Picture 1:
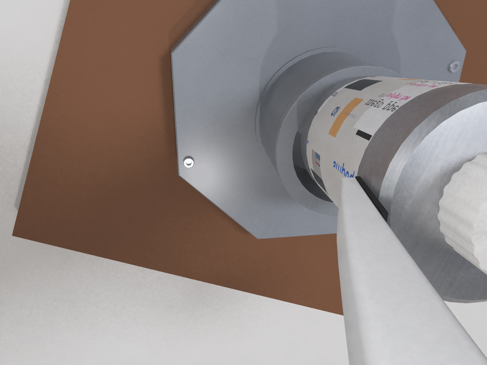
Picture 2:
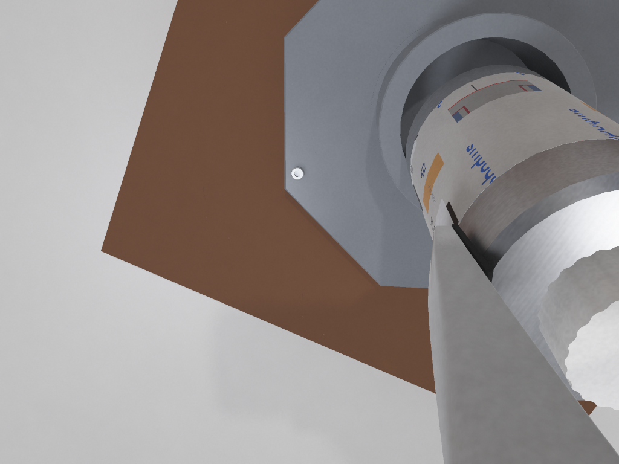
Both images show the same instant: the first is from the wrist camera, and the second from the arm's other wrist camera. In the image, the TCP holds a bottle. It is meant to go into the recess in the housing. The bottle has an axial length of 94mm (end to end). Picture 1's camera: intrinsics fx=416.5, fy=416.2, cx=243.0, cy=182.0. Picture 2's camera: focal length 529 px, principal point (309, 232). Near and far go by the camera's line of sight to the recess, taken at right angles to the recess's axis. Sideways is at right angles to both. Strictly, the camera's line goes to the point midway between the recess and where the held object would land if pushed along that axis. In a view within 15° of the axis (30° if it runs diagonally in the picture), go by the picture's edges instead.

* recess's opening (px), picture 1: (354, 147)
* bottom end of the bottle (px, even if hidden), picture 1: (360, 139)
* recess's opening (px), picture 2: (485, 126)
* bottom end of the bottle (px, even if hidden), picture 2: (485, 145)
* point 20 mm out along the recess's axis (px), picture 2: (501, 137)
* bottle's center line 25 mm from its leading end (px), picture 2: (510, 177)
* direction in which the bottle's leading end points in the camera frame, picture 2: [0.02, -0.49, 0.87]
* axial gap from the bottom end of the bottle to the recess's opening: 4 mm
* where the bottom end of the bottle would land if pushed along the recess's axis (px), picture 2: (482, 143)
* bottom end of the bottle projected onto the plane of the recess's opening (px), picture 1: (356, 135)

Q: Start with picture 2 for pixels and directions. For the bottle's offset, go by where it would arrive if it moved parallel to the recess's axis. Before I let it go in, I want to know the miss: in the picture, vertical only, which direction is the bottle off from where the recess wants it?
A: Down

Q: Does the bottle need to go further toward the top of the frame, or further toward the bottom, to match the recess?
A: Further toward the top

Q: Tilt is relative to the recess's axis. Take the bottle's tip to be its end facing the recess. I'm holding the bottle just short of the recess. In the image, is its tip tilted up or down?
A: Up
